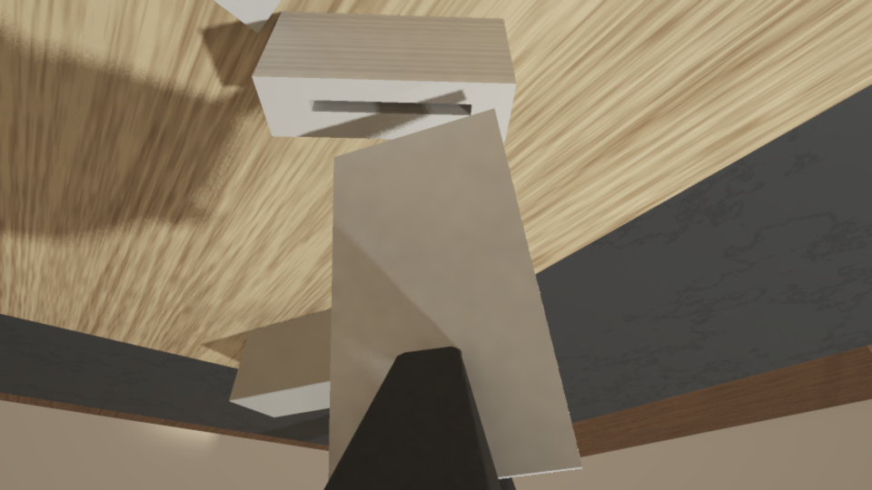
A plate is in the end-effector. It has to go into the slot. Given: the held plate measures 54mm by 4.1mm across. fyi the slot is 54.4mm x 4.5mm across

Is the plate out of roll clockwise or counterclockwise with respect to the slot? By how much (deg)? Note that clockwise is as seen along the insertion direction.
19.3° counterclockwise
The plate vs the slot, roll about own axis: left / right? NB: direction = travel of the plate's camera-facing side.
Left
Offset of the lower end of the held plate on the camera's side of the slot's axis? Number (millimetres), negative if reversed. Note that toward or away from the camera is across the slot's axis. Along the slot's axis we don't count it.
-0.1
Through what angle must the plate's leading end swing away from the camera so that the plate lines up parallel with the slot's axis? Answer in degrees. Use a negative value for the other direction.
+6.5
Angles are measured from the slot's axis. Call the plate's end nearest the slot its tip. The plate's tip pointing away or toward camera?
toward
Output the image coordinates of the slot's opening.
[391, 107]
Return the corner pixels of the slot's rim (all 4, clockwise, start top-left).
[308, 99], [472, 104], [470, 115], [311, 111]
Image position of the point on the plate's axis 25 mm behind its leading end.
[419, 200]
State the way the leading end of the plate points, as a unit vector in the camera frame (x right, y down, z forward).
[-0.10, -0.86, 0.50]
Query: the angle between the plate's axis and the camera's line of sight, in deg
46.1
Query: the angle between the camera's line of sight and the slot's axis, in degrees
35.5
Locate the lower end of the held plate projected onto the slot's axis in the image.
[388, 134]
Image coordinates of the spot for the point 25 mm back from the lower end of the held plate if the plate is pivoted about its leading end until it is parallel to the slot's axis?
[410, 194]
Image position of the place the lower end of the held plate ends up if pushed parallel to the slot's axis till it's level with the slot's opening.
[414, 110]
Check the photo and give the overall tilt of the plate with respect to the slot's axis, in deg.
9.5
